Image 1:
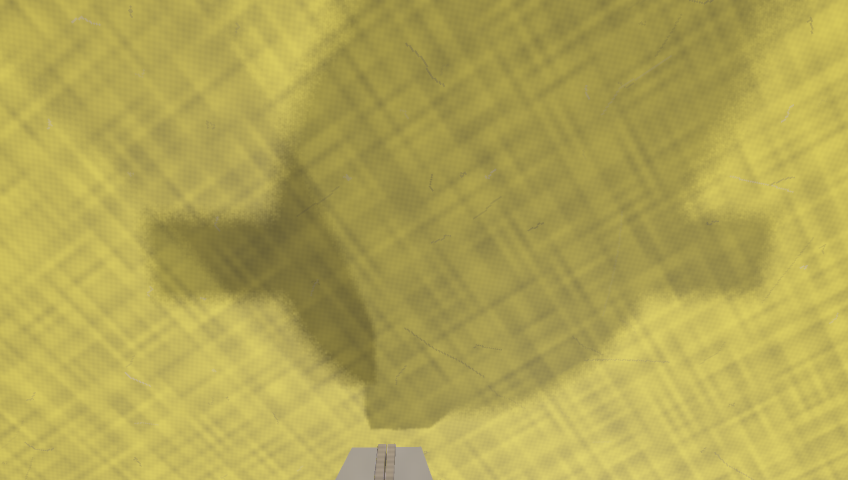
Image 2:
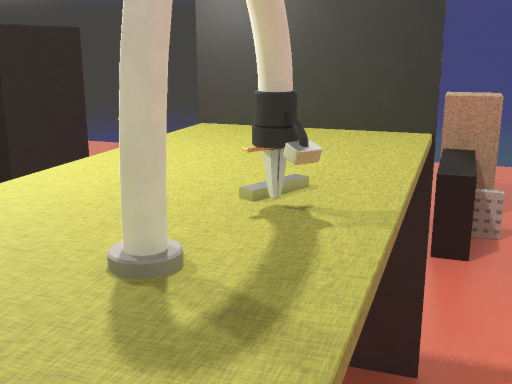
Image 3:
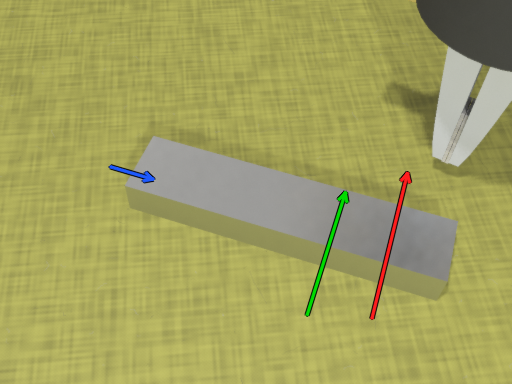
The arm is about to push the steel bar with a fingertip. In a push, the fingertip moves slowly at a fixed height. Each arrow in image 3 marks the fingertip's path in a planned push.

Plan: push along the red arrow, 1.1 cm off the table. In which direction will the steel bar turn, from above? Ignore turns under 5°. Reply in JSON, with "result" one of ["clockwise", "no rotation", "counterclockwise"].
{"result": "counterclockwise"}
